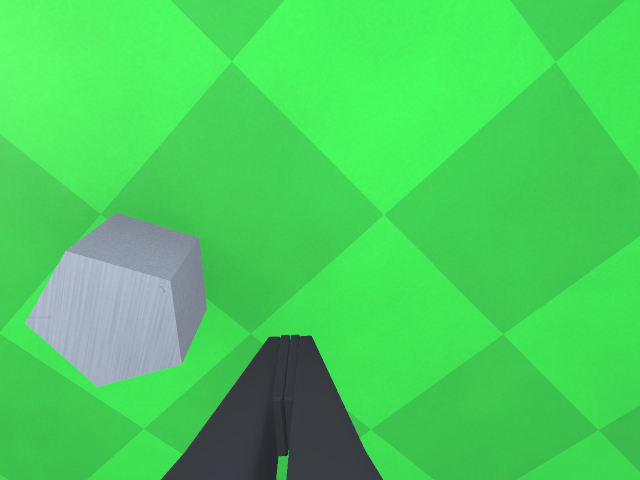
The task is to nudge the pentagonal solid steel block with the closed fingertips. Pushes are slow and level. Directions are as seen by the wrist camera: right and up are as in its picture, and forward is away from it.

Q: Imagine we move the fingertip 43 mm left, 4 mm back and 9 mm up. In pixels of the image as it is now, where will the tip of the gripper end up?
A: [123, 329]

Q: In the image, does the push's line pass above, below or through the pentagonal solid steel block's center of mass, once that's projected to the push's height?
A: Below it

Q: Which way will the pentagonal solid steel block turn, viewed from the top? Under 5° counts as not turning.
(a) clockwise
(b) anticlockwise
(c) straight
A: a
